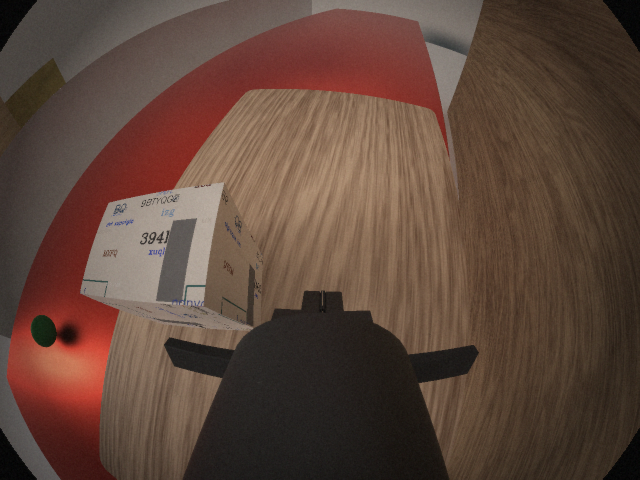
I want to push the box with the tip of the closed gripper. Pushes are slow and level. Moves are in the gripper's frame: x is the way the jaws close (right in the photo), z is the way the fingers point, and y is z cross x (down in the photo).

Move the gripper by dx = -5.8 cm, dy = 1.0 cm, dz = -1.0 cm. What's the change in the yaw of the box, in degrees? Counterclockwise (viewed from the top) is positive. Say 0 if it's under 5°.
-39

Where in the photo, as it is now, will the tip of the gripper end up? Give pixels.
(220, 317)

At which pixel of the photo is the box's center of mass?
(181, 272)

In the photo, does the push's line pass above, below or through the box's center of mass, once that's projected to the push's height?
Below it

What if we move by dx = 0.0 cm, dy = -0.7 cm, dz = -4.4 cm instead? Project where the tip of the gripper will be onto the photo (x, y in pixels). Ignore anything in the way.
(321, 346)

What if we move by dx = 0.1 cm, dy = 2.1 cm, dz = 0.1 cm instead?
(323, 326)
